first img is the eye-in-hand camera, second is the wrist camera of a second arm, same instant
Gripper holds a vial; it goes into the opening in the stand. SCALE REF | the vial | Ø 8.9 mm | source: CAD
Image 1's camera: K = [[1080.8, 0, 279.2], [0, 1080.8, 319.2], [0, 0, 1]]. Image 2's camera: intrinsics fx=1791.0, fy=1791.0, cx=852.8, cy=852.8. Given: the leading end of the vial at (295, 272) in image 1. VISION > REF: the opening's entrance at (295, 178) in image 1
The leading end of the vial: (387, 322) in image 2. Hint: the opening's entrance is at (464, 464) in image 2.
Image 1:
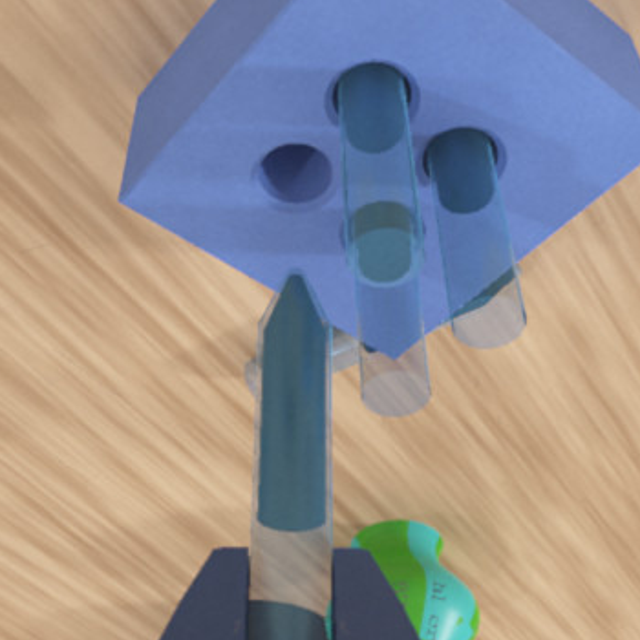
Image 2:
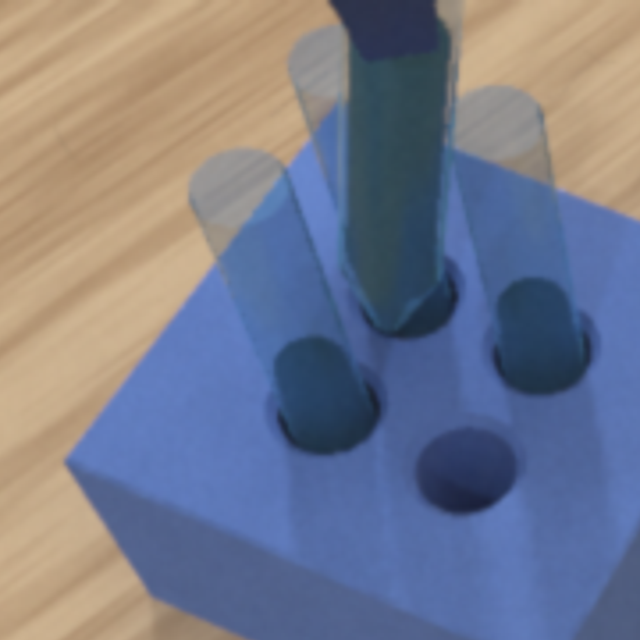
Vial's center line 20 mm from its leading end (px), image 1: (293, 417)
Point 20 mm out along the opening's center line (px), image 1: (295, 273)
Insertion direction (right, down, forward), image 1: [0.01, -0.70, 0.71]
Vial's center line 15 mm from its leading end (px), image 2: (393, 202)
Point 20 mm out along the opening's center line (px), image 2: (427, 338)
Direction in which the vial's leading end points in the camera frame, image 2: [-0.26, 0.41, 0.88]
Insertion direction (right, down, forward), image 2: [-0.03, 0.38, 0.92]
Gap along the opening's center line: 23.1 mm
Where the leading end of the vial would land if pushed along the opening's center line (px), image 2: (435, 469)
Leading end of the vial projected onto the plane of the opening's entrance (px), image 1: (295, 161)

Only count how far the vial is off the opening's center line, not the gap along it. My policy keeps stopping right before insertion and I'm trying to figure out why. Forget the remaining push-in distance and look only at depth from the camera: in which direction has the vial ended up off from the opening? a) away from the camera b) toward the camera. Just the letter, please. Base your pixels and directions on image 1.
b

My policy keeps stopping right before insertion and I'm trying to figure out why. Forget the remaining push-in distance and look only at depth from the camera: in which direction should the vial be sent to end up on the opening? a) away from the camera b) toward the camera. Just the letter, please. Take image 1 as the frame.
a

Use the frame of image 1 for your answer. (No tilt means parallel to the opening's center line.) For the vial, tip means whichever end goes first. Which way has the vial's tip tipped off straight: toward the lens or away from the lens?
Toward the lens, by 14°.

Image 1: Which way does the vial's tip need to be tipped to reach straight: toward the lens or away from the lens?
Away from the lens, by 14°.
